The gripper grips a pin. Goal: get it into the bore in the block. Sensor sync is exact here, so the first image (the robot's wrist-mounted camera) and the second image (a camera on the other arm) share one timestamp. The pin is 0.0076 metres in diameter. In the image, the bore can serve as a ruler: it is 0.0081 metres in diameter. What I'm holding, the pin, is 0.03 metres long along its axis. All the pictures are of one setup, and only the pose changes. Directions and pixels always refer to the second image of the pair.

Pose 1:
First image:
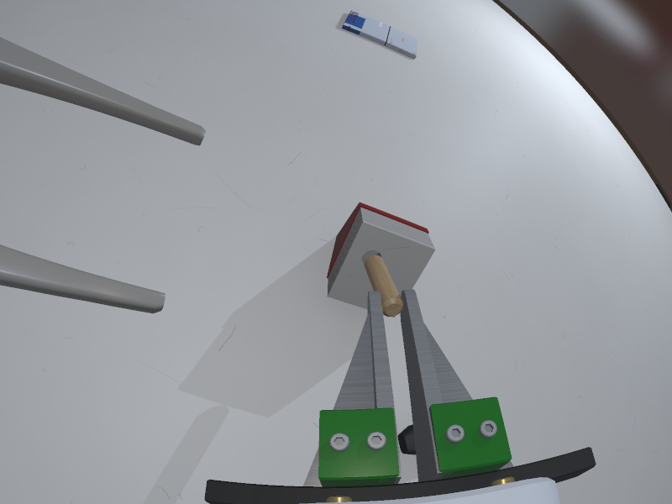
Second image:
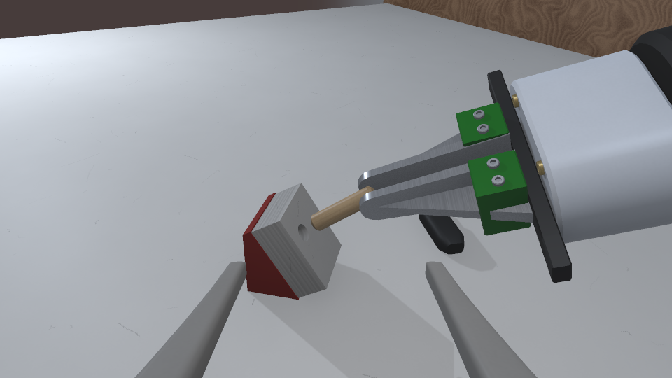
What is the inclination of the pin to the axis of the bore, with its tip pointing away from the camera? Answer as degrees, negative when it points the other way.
-5
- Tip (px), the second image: [314, 223]
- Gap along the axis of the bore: 7.8 mm

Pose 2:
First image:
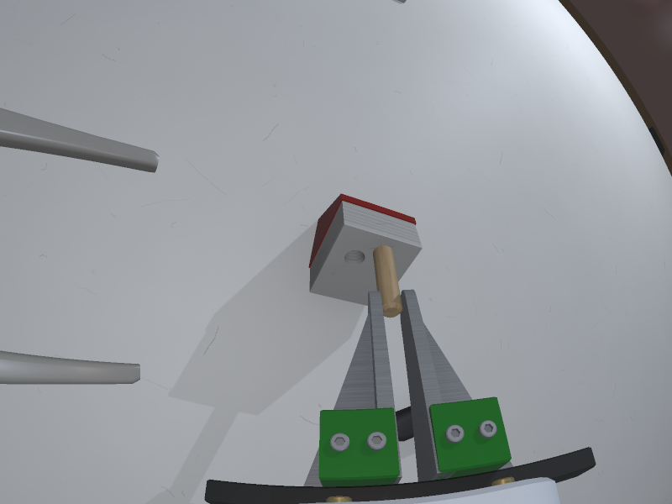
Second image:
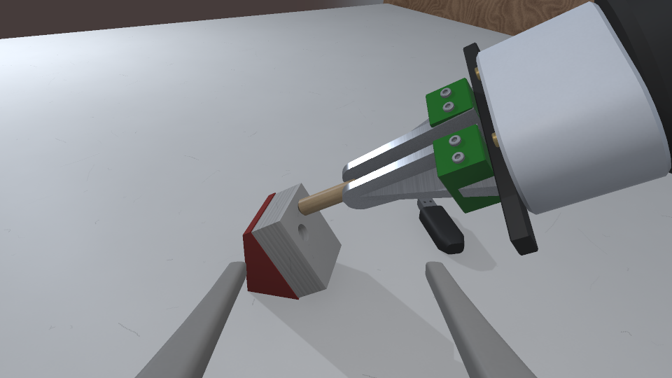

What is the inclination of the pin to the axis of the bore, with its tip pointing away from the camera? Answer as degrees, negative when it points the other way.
1
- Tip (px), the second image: [301, 208]
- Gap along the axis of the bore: 1.1 mm

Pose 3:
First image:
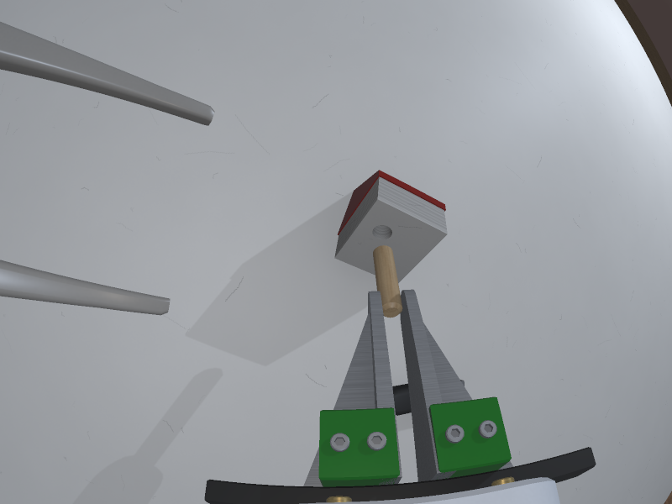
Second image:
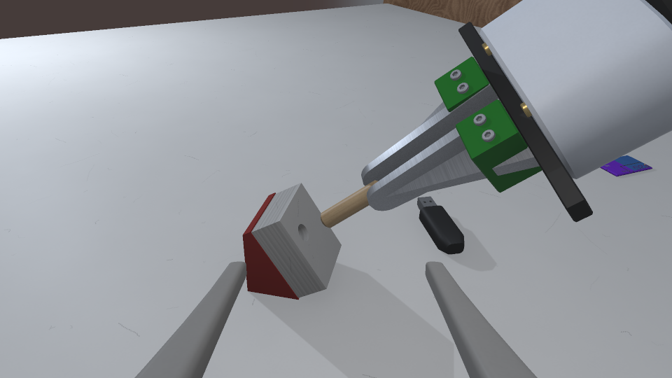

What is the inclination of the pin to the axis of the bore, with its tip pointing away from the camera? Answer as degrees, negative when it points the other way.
-2
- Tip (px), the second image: [324, 221]
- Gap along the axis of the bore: 12.0 mm
